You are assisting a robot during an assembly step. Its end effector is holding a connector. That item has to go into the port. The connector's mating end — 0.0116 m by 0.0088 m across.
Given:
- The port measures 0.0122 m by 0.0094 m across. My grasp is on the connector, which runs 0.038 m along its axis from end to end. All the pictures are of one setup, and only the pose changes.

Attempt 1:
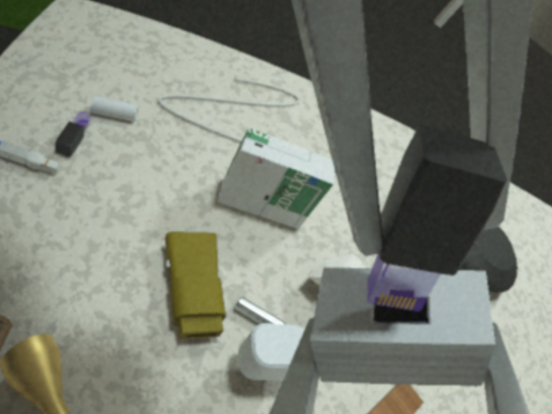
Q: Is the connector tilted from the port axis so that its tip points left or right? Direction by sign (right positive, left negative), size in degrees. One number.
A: -17

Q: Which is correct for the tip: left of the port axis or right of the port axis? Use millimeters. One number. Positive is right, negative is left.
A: -1.8

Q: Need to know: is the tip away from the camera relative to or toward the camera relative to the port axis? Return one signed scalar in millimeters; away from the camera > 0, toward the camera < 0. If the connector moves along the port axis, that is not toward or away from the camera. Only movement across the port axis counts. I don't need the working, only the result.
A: +0.5

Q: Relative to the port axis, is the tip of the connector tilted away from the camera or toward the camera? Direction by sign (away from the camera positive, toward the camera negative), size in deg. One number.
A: 0

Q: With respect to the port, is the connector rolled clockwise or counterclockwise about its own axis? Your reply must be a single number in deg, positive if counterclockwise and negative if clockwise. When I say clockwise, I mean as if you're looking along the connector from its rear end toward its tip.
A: +4

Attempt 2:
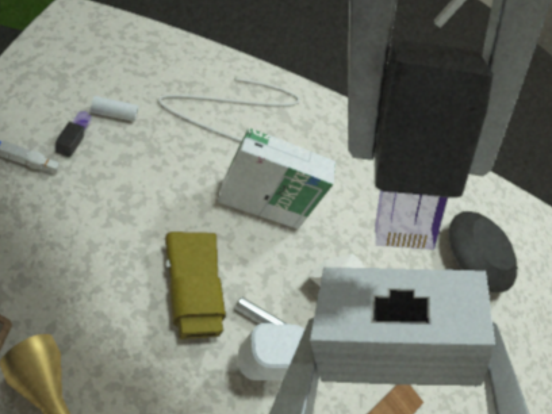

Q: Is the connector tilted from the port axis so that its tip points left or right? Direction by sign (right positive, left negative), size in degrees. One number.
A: -8

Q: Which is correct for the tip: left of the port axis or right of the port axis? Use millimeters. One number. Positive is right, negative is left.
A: +0.3

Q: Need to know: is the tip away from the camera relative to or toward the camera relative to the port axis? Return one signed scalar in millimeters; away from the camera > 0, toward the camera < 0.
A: +4.2

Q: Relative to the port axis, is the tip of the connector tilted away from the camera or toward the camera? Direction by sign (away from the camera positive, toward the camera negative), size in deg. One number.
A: -1

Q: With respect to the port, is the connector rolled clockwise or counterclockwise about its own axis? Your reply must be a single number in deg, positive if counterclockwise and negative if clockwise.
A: +5

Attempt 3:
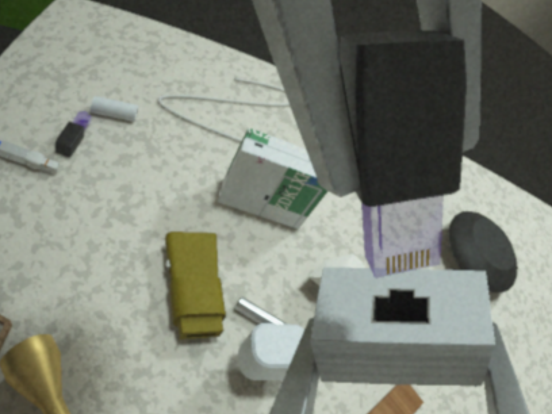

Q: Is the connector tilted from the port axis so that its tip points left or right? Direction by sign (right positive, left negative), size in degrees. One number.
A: +1

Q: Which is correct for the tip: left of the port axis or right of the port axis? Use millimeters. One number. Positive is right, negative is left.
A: 0.0

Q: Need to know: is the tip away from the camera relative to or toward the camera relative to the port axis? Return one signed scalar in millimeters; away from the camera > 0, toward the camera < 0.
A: -7.4

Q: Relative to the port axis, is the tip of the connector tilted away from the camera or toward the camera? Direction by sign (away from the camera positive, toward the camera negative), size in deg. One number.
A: -9

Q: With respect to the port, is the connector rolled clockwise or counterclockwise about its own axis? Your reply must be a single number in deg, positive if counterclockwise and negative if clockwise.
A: +20

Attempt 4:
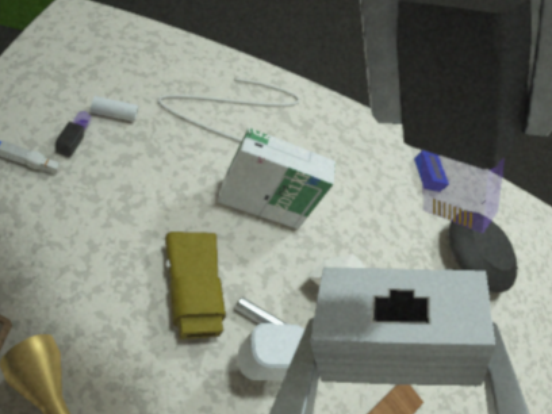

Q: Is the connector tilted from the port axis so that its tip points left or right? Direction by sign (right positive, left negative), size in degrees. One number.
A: +4

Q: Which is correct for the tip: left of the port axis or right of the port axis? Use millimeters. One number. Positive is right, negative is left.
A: +10.2

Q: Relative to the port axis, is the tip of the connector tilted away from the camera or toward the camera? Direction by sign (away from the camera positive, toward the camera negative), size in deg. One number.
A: +2

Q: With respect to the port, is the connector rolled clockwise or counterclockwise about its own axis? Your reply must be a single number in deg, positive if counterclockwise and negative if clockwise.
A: -31

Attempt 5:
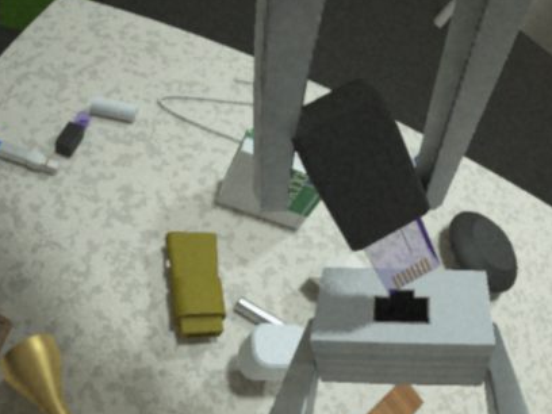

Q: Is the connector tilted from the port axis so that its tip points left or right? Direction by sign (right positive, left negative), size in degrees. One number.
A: +20

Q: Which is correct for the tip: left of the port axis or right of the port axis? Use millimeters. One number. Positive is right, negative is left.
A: +1.5

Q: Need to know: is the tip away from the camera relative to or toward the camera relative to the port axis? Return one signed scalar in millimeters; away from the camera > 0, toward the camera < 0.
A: -0.8

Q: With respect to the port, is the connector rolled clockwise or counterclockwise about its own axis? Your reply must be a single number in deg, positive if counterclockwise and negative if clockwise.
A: +24

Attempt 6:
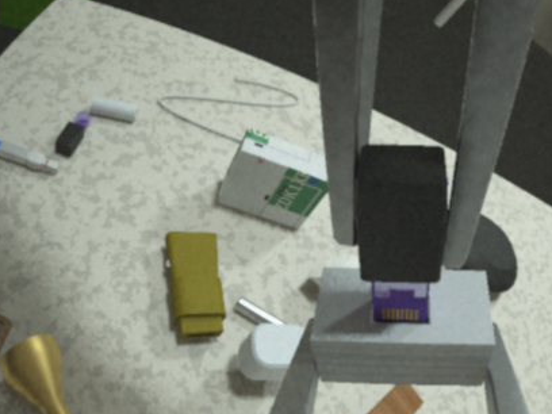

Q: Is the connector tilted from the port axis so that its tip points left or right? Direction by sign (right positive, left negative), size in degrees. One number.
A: 0

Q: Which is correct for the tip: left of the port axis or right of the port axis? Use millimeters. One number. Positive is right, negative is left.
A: -0.2

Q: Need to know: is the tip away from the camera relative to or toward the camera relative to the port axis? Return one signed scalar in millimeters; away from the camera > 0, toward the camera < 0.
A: +0.1

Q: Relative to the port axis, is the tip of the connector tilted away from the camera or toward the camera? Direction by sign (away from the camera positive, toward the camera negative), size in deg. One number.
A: 0

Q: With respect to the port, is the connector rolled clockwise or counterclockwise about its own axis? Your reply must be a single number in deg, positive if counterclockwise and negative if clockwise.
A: 0

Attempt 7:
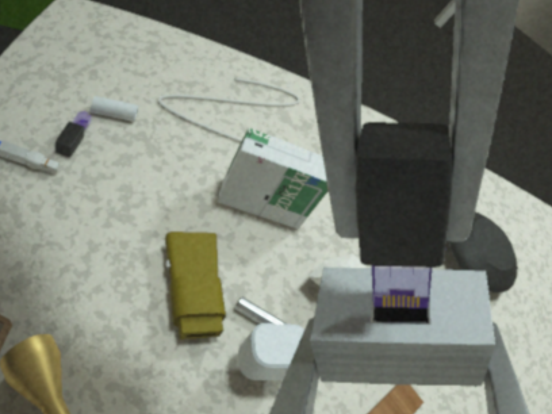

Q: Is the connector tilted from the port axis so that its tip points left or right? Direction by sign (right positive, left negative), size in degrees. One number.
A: 0

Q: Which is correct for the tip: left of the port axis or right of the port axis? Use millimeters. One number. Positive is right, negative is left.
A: 0.0

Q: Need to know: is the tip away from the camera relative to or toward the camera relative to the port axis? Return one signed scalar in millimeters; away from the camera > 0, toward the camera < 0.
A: 0.0

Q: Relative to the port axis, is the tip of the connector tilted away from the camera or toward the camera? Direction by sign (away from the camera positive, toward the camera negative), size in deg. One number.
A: 0

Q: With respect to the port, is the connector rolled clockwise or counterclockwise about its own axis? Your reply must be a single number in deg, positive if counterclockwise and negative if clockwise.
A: 0

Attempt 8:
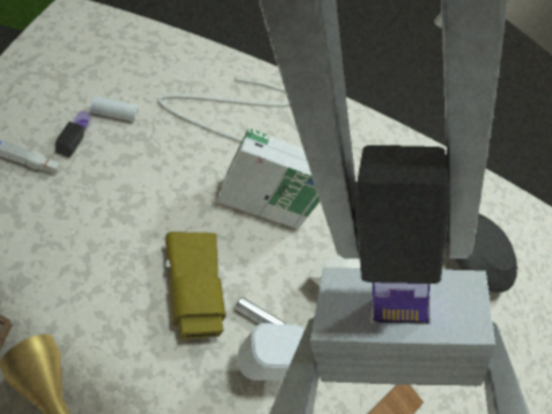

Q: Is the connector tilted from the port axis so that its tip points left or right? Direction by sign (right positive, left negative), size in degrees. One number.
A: 0

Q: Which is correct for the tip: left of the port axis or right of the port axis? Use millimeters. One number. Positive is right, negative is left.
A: -0.1

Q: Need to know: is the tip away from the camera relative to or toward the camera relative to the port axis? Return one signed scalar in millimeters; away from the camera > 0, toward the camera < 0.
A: 0.0

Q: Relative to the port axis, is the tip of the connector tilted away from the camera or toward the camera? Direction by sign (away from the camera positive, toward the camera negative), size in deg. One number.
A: 0

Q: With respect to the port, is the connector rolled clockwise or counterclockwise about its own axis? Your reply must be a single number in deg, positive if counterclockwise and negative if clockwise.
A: 0
